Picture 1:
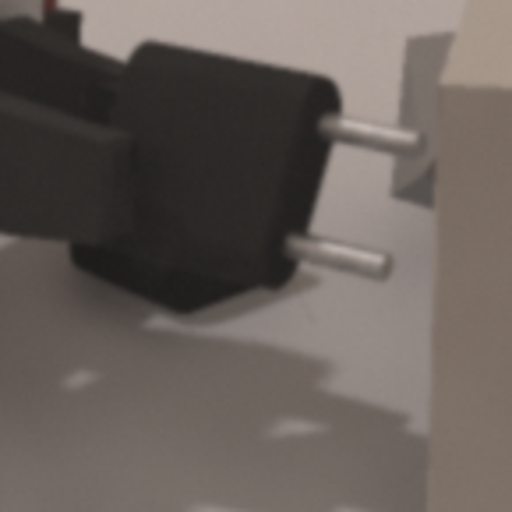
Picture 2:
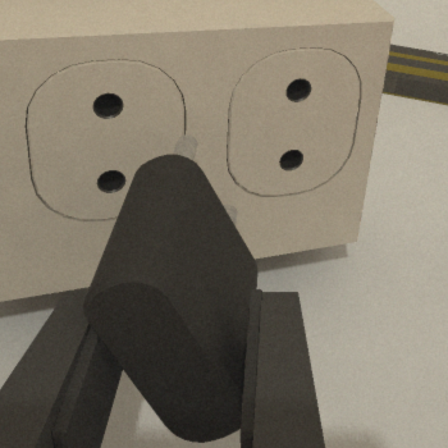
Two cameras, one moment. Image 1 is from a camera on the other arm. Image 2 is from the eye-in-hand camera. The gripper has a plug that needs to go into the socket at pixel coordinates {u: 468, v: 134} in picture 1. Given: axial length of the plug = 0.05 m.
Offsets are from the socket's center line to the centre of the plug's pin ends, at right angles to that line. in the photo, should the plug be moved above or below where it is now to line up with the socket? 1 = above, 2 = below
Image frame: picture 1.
1
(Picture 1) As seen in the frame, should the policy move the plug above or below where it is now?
Above
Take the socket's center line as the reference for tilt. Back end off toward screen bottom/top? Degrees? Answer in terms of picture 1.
Toward screen top, 9°
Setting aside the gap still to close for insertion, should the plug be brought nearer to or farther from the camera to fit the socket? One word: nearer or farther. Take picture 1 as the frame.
farther
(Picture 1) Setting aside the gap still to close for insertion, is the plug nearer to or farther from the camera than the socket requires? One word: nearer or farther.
nearer
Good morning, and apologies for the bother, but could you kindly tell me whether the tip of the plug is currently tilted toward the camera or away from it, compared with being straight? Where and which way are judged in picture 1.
Toward
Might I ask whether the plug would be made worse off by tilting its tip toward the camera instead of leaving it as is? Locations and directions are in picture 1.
Yes
